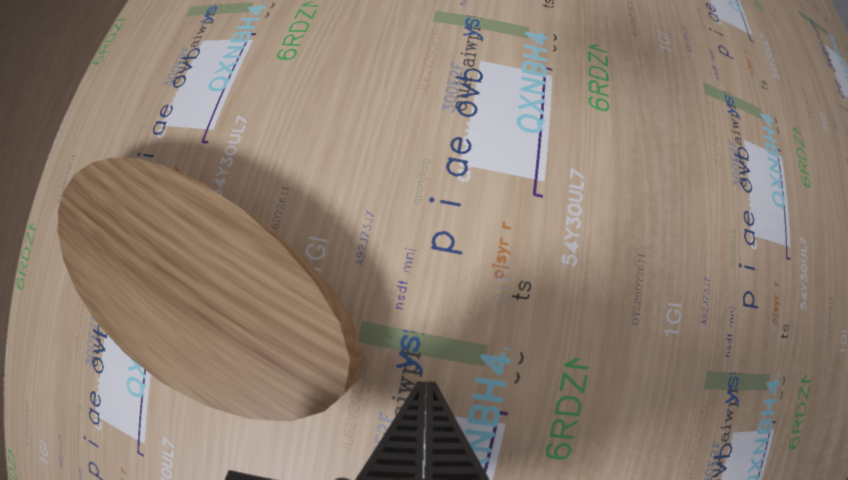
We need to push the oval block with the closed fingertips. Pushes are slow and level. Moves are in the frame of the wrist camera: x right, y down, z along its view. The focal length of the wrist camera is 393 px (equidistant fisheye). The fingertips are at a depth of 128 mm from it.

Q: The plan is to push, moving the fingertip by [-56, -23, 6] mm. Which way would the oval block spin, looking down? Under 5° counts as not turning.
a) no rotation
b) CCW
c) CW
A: a
